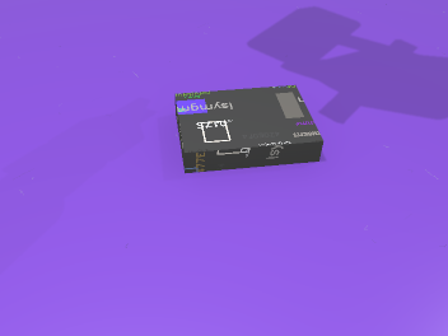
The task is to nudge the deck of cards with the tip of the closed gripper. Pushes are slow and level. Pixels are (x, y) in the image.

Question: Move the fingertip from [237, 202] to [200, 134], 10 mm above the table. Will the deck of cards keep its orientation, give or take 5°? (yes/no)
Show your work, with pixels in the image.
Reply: In the image, it goes mostly up.
The center of mass is at [243, 126].
The push's line passes left of the center of mass.
Pushing up, left of the center of mass, turns it clockwise.
Answer: no
